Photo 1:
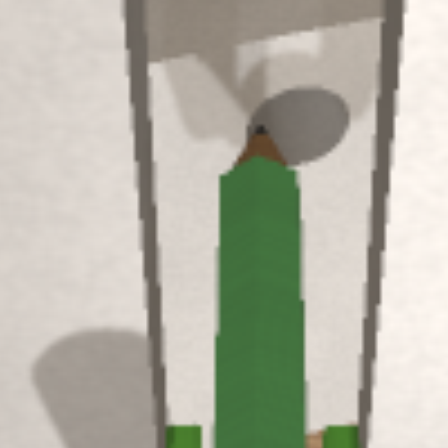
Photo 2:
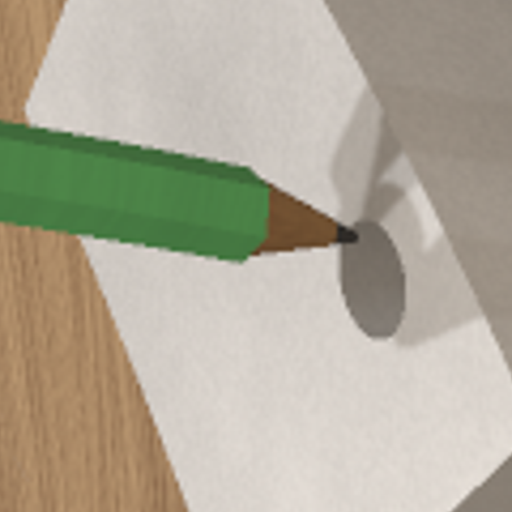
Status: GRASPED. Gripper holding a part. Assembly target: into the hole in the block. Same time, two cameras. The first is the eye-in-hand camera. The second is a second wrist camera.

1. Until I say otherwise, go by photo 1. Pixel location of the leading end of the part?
x=260, y=129
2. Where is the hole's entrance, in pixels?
x=298, y=126
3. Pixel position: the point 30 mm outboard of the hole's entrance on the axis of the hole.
x=385, y=328
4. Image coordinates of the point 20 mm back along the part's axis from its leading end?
x=260, y=240
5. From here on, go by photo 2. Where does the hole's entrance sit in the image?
x=371, y=279
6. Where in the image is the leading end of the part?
x=356, y=237
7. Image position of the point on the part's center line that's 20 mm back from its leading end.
x=158, y=198
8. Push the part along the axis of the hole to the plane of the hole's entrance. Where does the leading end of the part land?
x=358, y=237
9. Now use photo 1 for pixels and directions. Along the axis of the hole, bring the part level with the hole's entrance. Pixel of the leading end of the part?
x=260, y=127
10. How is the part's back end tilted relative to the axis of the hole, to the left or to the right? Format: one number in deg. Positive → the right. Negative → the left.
-11
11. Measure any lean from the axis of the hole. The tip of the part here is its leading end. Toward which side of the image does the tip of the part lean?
Right
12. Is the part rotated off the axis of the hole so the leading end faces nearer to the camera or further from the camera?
further
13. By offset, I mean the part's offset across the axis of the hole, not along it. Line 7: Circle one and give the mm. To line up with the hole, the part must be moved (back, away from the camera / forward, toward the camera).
Back, away from the camera, 1.8 mm
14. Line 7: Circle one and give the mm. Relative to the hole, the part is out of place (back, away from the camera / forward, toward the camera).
Forward, toward the camera, 1.8 mm
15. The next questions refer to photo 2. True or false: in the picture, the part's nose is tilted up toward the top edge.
False
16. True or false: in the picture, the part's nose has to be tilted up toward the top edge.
True
